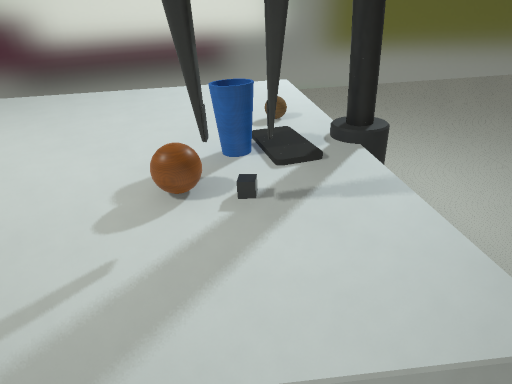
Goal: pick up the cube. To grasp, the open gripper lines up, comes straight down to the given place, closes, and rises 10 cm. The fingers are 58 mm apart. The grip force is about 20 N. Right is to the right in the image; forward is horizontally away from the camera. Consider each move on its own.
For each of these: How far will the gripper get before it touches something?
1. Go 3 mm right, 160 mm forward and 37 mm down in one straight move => About 121 mm
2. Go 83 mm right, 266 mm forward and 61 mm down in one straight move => About 124 mm
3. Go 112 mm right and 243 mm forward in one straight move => All the way
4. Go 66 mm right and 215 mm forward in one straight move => About 124 mm
